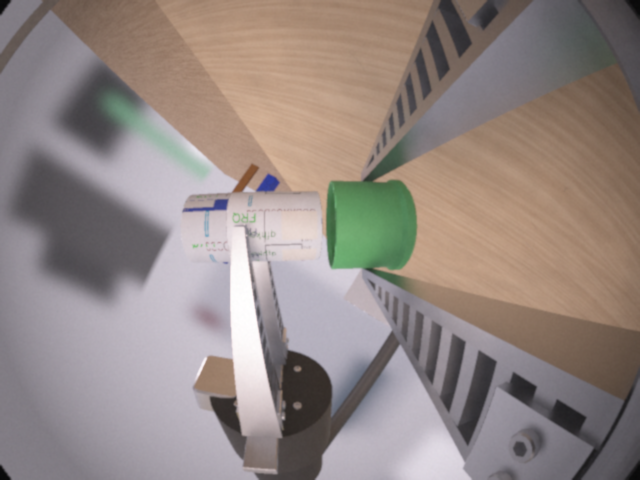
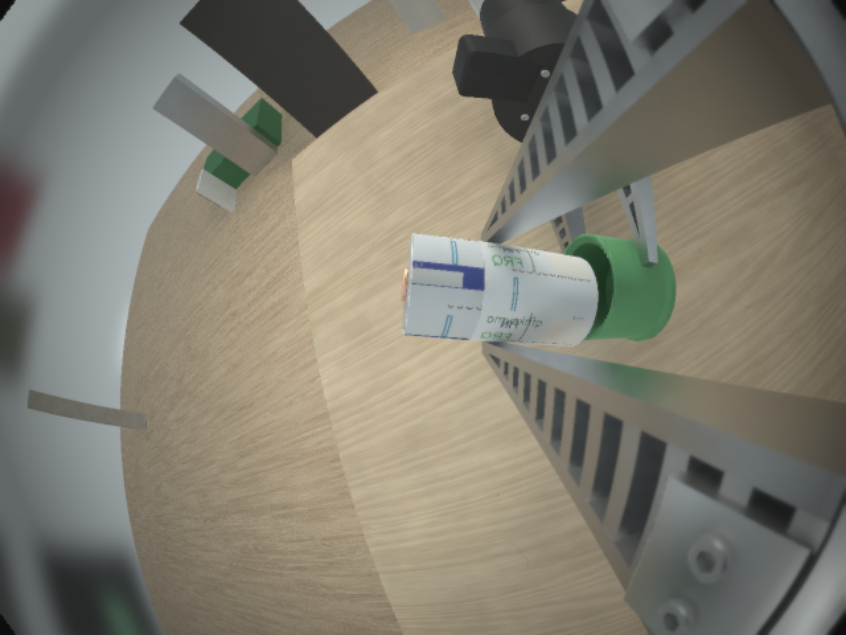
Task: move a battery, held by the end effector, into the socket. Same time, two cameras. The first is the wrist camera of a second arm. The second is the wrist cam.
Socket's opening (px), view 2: (582, 286)
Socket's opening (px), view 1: (330, 224)
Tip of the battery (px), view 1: (317, 225)
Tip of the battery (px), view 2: (572, 301)

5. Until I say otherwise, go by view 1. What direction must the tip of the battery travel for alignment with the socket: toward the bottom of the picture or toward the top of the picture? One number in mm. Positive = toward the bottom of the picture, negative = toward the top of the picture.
0
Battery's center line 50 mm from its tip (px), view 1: (214, 227)

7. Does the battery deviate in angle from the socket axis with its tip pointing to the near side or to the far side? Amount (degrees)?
Far side, 5°

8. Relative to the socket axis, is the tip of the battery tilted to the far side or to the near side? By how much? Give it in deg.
Far side, 5°
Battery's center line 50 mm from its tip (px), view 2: (440, 287)
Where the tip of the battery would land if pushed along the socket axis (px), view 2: (584, 301)
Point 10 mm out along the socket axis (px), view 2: (560, 285)

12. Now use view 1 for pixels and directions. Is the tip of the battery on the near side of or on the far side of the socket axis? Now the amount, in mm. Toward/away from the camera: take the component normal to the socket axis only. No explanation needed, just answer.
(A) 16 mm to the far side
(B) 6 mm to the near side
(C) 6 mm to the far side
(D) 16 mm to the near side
C
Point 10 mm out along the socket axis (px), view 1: (308, 225)

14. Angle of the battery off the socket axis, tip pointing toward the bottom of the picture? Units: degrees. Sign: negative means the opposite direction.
0
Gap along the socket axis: 6 mm
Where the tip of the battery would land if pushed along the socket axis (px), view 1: (328, 225)

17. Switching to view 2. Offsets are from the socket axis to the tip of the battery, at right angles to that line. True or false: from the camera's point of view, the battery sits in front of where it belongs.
True
